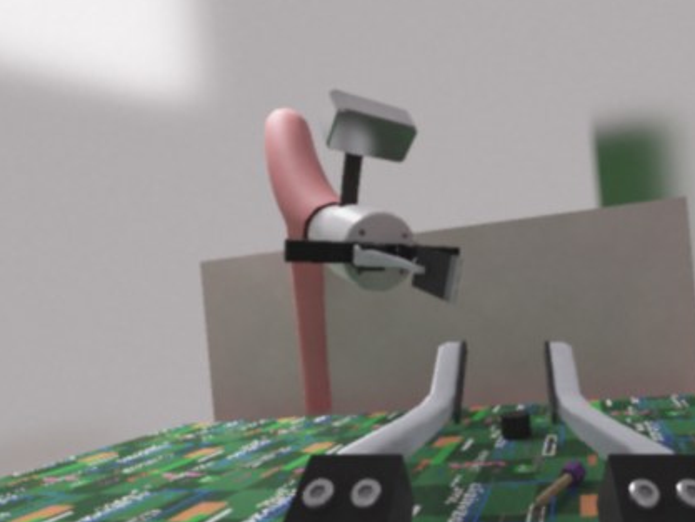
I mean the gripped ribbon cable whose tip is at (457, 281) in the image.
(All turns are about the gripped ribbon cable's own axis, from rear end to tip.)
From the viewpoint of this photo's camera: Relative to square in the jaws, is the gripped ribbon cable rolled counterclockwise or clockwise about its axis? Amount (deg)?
5 degrees clockwise

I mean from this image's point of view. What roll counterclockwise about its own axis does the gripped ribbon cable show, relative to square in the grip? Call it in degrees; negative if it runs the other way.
-5

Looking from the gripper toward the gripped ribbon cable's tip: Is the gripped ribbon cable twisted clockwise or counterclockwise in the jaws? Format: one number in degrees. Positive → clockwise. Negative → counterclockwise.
-5

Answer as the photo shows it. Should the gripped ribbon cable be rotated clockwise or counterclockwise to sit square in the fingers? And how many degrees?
5 degrees counterclockwise
